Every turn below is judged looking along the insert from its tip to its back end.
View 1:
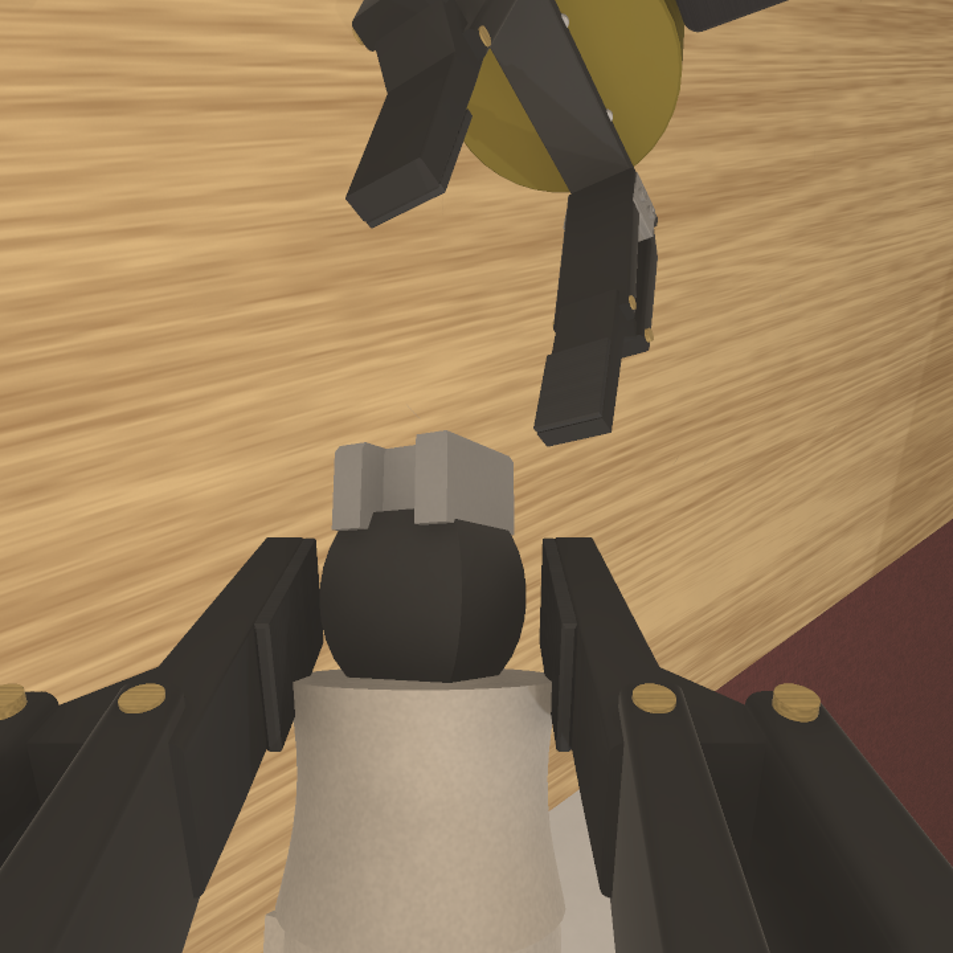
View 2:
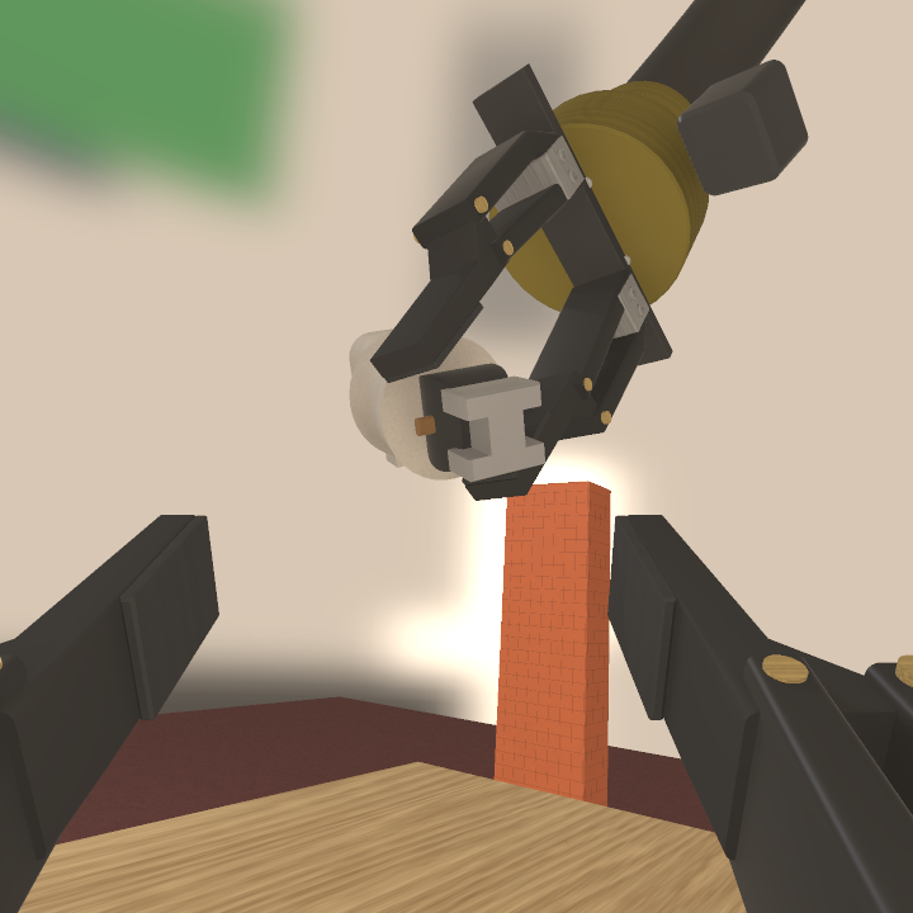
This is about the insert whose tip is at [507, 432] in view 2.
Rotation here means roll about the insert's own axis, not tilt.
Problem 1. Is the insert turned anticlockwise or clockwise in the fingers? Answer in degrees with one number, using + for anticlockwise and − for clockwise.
-30

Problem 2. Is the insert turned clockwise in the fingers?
yes
